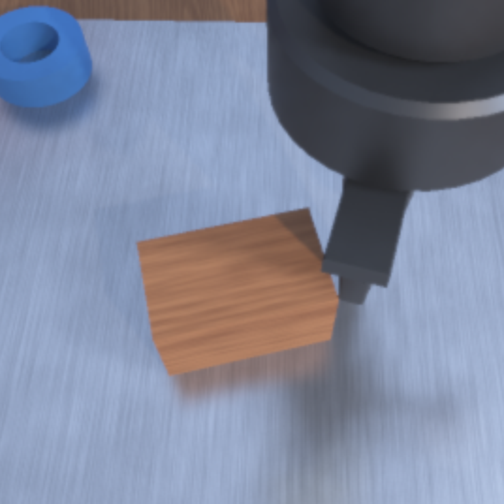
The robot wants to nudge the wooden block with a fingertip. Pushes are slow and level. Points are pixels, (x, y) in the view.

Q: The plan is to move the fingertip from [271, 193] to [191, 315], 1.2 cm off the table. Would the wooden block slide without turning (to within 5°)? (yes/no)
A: no
